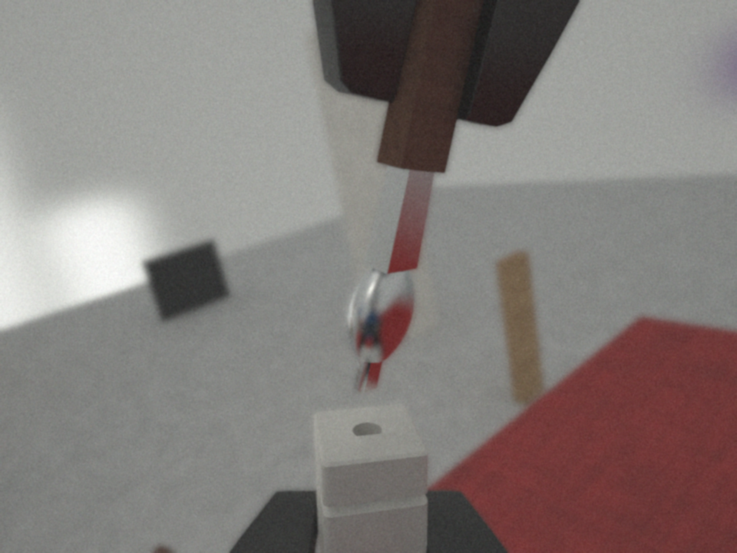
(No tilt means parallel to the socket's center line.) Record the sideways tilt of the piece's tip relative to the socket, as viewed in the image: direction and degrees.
Left, 12°

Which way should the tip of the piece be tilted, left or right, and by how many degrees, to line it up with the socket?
Right, 12 degrees

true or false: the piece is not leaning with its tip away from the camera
false

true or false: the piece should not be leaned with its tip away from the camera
true

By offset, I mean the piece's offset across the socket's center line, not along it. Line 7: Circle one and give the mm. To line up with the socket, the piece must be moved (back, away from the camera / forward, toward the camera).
Forward, toward the camera, 2.3 mm

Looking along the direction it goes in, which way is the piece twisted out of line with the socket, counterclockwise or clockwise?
It's twisted 41° counterclockwise out of line.

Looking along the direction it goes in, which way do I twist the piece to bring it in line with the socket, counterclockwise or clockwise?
Twist it 41° clockwise.
